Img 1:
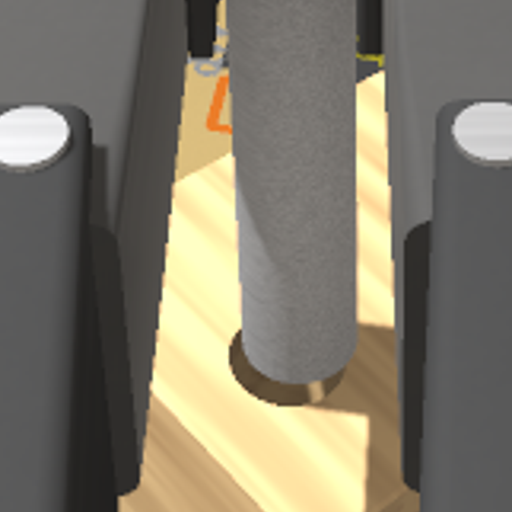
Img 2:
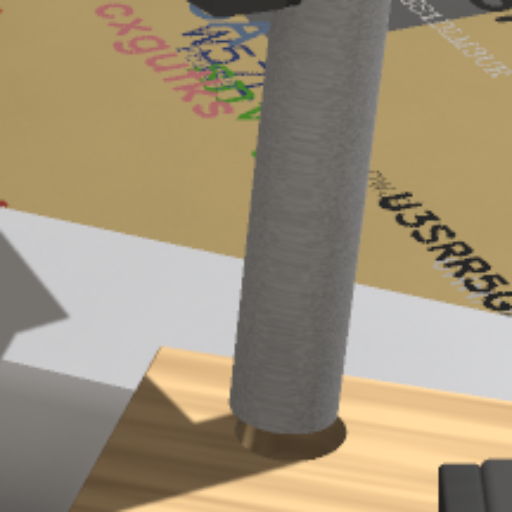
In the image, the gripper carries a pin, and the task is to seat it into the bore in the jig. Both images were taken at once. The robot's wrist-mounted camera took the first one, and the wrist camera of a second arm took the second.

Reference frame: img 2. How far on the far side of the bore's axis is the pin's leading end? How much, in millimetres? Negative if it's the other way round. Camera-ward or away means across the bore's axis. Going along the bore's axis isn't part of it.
-1
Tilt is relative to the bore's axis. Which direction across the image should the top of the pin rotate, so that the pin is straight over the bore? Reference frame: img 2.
Left
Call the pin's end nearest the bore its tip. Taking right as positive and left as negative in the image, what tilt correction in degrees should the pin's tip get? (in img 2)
4°
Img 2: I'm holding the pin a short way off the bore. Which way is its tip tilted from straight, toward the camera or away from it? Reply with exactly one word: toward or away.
toward
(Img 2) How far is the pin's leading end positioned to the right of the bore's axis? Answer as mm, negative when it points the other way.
-1
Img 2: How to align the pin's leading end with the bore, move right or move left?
right
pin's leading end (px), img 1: (300, 335)
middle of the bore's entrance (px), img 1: (287, 357)
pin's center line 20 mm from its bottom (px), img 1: (295, 183)
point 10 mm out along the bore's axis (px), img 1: (295, 283)
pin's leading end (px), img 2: (283, 407)
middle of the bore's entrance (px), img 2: (291, 430)
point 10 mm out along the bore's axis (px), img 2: (294, 349)
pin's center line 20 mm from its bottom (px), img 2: (304, 233)
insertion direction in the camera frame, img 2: [-0.03, 0.85, 0.53]
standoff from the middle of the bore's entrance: 3 mm
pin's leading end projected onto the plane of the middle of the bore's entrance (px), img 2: (282, 432)
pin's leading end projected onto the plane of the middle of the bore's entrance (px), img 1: (297, 359)
